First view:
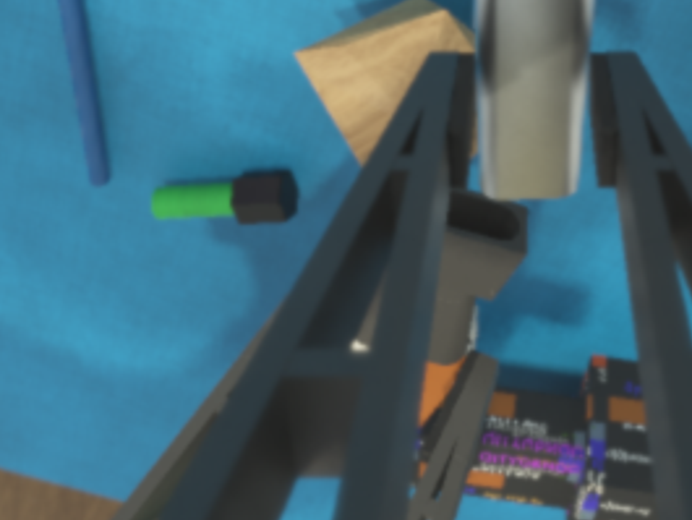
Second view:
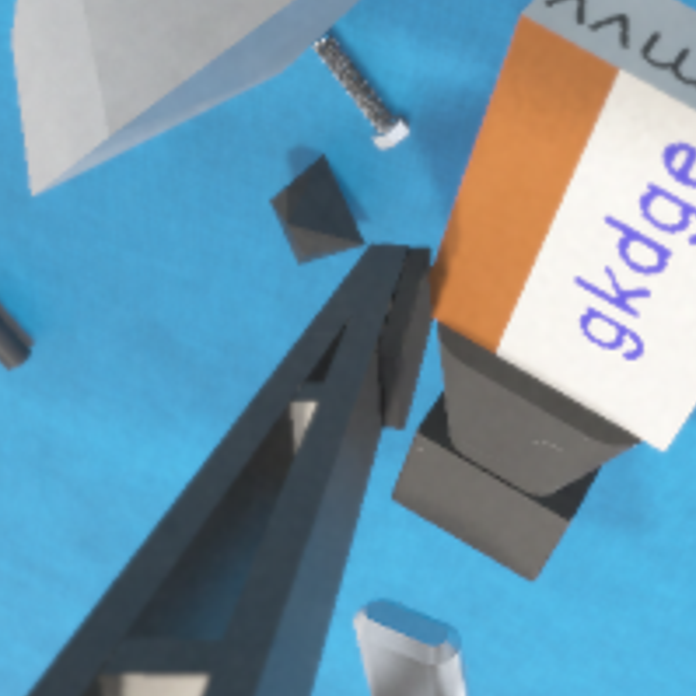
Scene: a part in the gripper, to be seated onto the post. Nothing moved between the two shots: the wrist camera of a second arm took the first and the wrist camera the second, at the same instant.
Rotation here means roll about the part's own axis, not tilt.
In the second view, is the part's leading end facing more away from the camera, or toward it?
away
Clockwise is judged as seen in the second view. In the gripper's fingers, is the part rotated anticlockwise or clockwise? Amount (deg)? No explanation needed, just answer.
23° clockwise
